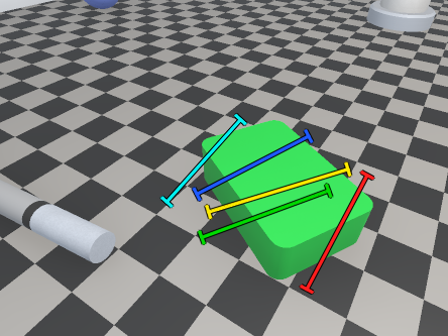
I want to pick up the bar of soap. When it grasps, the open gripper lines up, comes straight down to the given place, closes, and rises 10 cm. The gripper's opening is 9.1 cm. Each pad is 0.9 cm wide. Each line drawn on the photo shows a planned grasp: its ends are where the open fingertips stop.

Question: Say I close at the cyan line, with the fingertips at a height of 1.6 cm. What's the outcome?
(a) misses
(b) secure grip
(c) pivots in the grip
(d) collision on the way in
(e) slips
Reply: e
